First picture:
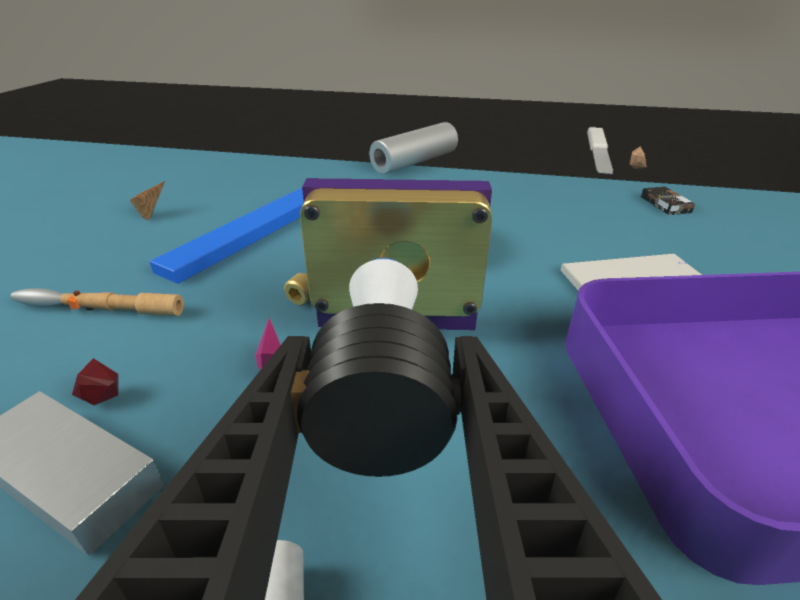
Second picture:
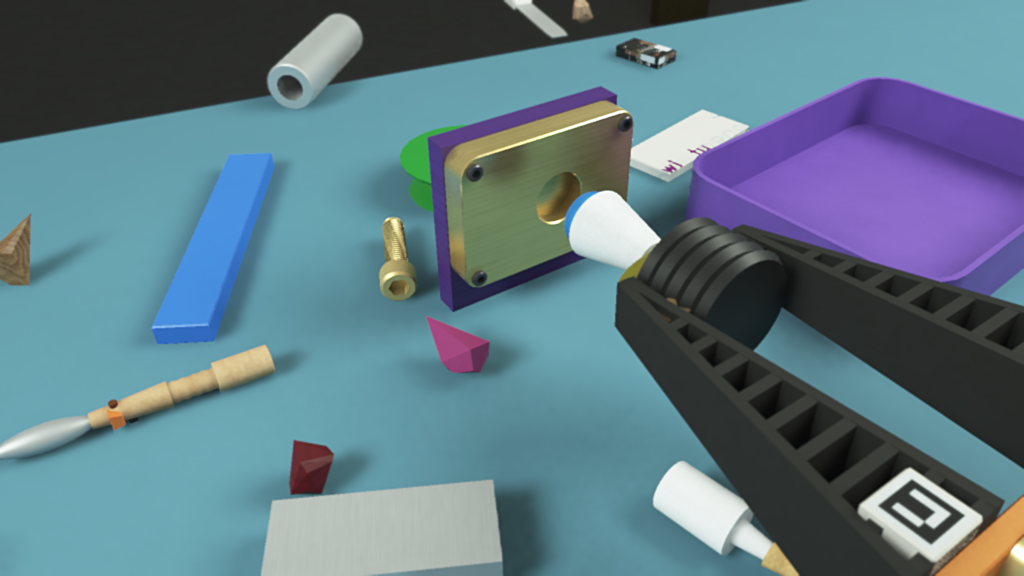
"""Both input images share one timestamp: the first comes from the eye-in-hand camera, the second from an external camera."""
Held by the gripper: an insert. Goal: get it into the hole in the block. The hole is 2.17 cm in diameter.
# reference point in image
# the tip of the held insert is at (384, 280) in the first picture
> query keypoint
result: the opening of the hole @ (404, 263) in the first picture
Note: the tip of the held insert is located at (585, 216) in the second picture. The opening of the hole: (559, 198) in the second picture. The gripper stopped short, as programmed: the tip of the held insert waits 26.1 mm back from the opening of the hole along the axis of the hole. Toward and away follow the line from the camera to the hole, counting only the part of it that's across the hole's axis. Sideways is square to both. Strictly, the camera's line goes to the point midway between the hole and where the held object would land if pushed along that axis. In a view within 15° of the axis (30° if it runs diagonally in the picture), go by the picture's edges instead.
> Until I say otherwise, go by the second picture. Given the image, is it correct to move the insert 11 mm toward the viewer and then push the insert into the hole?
Not yet. That move goes the wrong way. Swing the insert's back end 3° toward the bottom of the picture, pivoting on its leading end. Move the insert 11 mm away from the viewer. Then slide it straight in.
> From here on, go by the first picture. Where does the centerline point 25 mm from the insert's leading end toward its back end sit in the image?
(382, 316)
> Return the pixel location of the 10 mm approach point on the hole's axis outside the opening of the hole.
(404, 275)
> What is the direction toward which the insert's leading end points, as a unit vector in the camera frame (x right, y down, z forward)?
[0.00, -0.54, 0.84]
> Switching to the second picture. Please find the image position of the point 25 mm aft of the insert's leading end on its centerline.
(631, 245)
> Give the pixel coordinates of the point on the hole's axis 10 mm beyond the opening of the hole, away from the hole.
(574, 209)
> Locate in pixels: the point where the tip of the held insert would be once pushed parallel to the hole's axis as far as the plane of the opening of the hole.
(544, 186)
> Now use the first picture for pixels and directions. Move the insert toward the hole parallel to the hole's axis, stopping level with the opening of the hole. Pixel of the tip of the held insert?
(387, 248)
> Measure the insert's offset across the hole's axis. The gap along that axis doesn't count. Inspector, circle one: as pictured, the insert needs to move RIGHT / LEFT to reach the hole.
Right
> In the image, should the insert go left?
No
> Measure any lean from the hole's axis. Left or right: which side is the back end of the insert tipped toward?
Right
